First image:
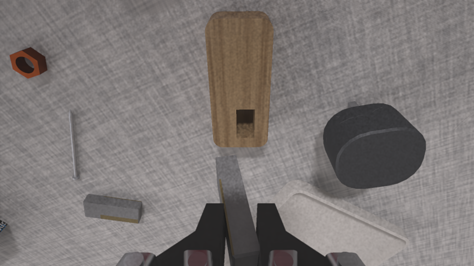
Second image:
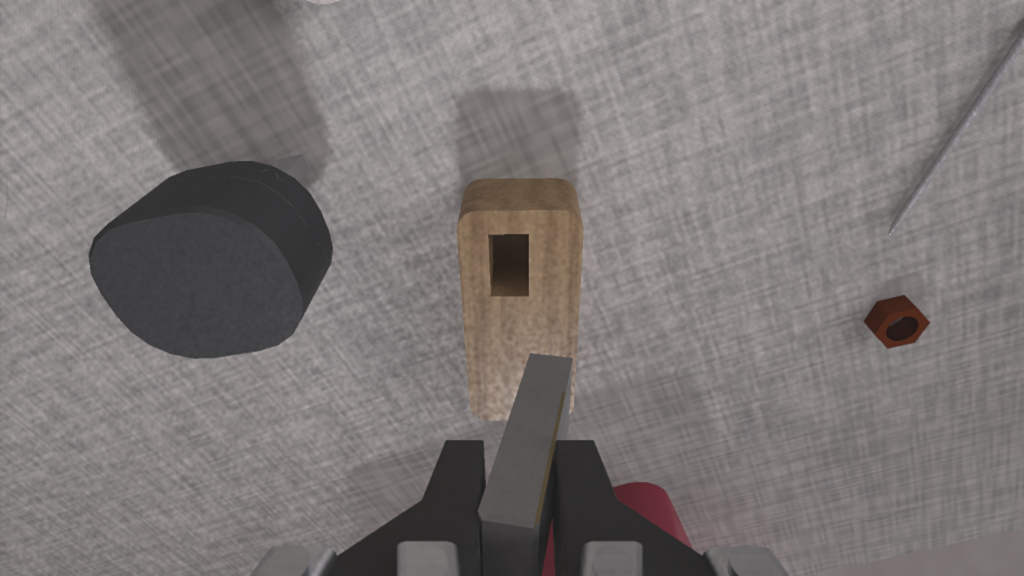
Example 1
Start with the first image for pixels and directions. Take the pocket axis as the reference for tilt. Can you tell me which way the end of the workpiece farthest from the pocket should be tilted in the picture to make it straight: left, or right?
Left
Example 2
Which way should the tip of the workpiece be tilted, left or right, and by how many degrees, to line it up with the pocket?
Right, 11 degrees
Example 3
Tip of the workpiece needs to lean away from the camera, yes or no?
Yes
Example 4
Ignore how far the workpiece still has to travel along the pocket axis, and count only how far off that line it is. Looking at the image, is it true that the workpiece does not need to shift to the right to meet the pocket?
No
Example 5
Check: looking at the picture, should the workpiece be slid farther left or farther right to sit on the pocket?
Farther right
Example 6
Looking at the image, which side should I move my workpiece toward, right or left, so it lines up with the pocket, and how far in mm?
Right, 8.3 mm
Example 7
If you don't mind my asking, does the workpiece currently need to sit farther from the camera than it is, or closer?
farther
